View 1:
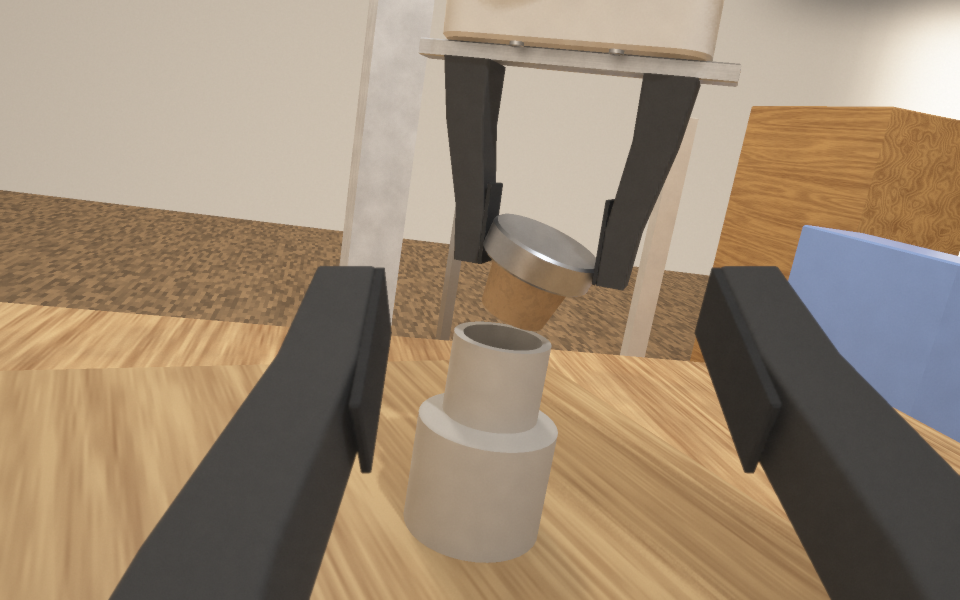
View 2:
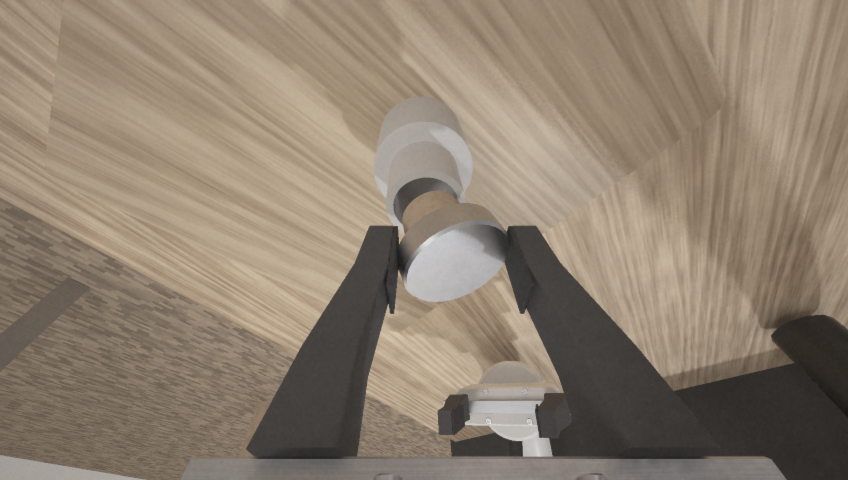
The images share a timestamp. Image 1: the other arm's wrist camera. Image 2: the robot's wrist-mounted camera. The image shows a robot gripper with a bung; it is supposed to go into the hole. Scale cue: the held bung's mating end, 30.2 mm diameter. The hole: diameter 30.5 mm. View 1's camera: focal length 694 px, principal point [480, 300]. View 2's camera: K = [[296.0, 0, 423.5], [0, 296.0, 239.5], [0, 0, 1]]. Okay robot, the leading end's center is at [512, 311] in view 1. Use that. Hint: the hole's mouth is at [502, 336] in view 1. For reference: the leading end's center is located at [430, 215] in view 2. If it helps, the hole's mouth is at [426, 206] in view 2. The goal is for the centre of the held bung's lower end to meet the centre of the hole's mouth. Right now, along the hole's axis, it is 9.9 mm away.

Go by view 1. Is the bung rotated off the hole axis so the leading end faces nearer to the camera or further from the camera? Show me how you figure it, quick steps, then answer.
If it were straight, the bung would be seen about 76° from end-on
It's seen about 68° from end-on
Its tail end leans 76 - 68 = 8° nearer to the camera, so its leading end points further from the camera
Answer: Further

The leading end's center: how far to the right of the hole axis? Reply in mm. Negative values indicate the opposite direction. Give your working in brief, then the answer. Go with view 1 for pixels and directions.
Leading end at [512, 311], hole at [502, 336]
Gap along the axis ≈ 9.9 mm
Pushed straight in, it lands at [508, 336]
Its miss has a component of 5.3 px to the right
Scale that way ≈ 2.62 px/mm
Offset = 5.3 / 2.62 = 2.0 mm
Answer: 2.0

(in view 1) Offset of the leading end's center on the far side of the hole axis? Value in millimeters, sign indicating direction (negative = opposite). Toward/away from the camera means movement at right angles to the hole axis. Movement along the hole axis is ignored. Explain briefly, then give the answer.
View 1: leading end at [512, 311], hole at [502, 336]
View 2: leading end at [430, 215], hole at [426, 206]
Let g be the gap along the axis, d the offset away from view 1's camera, and s the offset to the right in view 1
s ≈ 2.0 mm
In view 1 it looks 10.0 mm out along the axis: 0.96 g + 0.28 d = 10.0
In view 2 it looks 3.9 mm out along the axis: 0.56 g - 0.81 d - 0.16 s = 3.9
Solving: g = 9.9 mm, d = 1.7 mm
Answer: 1.7

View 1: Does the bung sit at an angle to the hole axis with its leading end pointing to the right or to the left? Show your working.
Leading end at [512, 311]
30 mm back along its center line: [547, 243]
If it were straight, that would be at [526, 234]
The difference has a component of 21.6 px to the right
At about 2.74 px/mm, that's 21.6 / 2.74 = 7.9 mm
Its tail end leans asin(7.9 / 30) = 15° that way, so its leading end points to the left
Answer: Left
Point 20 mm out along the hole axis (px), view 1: [511, 286]
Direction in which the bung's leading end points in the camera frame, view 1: [-0.40, 0.84, 0.37]
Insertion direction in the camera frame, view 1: [-0.16, 0.96, 0.24]
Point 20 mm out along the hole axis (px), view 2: [428, 233]
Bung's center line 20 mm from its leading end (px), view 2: [447, 246]
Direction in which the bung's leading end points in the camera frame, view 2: [-0.32, -0.66, 0.68]
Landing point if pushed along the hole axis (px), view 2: [429, 203]
